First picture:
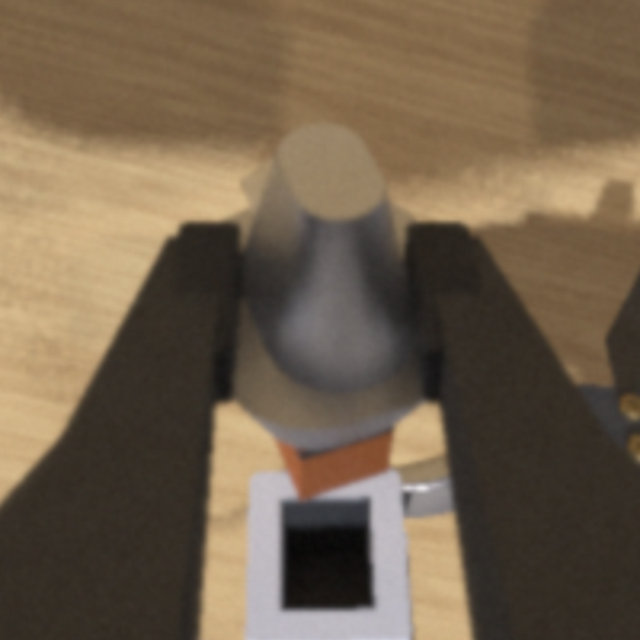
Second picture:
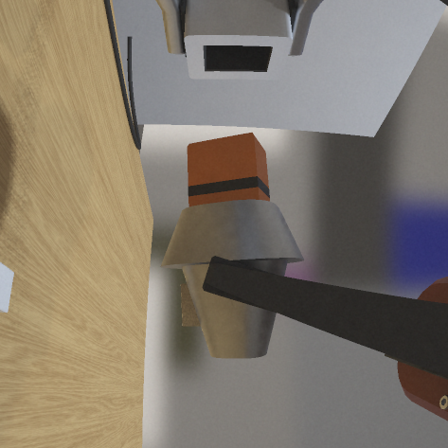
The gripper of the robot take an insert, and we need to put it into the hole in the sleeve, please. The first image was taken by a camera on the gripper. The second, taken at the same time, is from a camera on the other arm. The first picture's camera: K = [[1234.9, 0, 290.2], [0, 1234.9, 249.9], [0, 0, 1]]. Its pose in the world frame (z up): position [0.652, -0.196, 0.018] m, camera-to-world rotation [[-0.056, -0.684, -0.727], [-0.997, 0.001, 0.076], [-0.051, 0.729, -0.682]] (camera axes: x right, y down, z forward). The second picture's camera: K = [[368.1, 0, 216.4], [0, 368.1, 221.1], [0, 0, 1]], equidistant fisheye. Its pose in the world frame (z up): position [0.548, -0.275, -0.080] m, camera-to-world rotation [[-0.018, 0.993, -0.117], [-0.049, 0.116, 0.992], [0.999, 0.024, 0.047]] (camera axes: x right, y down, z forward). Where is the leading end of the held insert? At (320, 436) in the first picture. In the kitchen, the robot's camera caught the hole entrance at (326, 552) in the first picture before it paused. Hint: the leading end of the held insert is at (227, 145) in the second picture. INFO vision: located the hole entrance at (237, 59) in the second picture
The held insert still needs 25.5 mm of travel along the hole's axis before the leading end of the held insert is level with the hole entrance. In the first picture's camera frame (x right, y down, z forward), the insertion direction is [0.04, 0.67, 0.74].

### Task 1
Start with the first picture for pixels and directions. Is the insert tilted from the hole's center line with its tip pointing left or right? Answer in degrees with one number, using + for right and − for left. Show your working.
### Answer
Tip at (320, 436)
50 mm back along its center line: (330, 171)
If it were straight, that would be at (307, 155)
The difference has a component of 22.0 px right
At about 10.11 px/mm, that's 22.0 / 10.11 = 2.2 mm
Its rear end leans asin(2.2 / 50) = 3° that way, so its tip points left
Final answer: -3
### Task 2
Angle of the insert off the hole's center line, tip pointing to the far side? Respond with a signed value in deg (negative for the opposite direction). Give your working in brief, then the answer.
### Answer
If it were straight, the insert would be seen about 34° from end-on
It's seen about 31° from end-on
Its rear end leans 34 - 31 = 3° to the near side, so its tip points to the far side
Final answer: 3
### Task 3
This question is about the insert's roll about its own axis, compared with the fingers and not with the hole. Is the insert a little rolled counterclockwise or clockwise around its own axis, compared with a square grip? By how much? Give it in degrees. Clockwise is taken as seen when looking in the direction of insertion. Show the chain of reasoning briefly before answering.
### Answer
Across its tip, its midline runs from (279, 449) to (361, 423)
Square in the fingers, that would run from (277, 436) to (364, 436)
So it's rolled about 20° counterclockwise
Final answer: Counterclockwise, 20°
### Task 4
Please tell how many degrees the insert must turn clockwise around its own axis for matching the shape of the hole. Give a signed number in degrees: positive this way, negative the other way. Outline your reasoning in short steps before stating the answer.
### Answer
Across its tip, its midline runs from (279, 449) to (361, 423)
Matched to the hole, that would run from (277, 436) to (364, 436)
So it's rolled about 20° counterclockwise
Final answer: 20
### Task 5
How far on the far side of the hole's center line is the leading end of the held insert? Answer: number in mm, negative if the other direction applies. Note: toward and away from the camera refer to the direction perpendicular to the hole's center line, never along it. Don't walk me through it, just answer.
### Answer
2.8
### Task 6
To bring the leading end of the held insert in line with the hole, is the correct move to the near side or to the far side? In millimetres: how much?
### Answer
Near side, 2.8 mm
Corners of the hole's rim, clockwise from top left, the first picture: (282, 500), (367, 498), (372, 607), (282, 609)
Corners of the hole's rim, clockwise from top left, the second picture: (204, 46), (271, 47), (265, 71), (205, 70)
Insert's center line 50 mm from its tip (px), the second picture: (238, 353)
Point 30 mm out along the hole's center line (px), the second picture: (239, 163)
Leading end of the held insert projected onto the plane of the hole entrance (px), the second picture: (226, 59)
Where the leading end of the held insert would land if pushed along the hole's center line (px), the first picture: (325, 534)
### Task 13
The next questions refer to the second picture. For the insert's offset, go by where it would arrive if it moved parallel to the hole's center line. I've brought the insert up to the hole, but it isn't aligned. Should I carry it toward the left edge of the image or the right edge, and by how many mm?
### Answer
The right edge, 2.8 mm
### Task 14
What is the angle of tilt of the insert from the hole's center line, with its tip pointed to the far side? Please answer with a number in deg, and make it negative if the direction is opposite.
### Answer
2
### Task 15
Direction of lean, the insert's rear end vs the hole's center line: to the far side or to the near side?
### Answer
Near side
